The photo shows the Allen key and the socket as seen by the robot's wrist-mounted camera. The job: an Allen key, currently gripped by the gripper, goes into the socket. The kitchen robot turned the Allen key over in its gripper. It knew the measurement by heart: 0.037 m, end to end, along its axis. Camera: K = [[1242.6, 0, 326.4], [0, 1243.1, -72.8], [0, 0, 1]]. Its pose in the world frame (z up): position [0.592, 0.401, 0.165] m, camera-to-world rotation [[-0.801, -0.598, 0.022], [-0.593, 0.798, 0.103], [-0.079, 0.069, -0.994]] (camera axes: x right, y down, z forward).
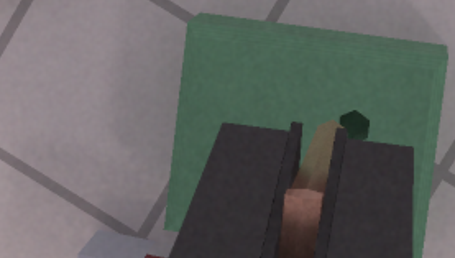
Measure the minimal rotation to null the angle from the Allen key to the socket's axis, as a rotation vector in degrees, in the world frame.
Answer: [-2, -1, 0]

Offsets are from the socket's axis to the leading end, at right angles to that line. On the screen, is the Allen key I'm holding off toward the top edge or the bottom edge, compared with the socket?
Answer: top

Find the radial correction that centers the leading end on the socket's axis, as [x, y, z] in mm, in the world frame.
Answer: [-2.4, -0.2, 0.0]

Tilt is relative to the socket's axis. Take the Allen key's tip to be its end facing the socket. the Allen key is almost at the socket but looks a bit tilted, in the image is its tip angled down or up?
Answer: its tip is angled down.

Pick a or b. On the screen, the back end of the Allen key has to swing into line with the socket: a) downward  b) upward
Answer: a
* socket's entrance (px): [353, 127]
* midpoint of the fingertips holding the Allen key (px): [314, 191]
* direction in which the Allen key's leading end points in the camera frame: [0.08, -0.04, 1.00]
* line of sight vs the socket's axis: 14 degrees

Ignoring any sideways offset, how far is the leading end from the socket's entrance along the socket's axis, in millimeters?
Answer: Unclear from nearly end-on: probably 3 to 19 mm. A look from the side would settle it.
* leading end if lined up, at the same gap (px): [348, 145]
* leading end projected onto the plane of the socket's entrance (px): [336, 117]
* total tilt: 2 degrees
